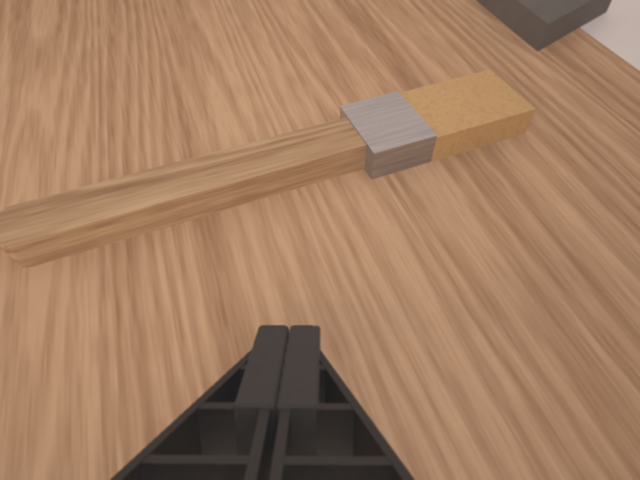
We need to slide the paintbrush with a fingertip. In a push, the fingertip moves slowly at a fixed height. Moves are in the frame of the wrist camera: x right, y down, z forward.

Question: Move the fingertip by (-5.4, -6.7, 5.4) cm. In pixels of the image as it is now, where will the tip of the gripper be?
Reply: (160, 142)

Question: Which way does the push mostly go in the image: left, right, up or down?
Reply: up

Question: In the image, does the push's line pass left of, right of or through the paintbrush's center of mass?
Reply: Left of it

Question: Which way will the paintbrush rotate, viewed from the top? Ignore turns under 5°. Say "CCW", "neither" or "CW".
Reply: CW
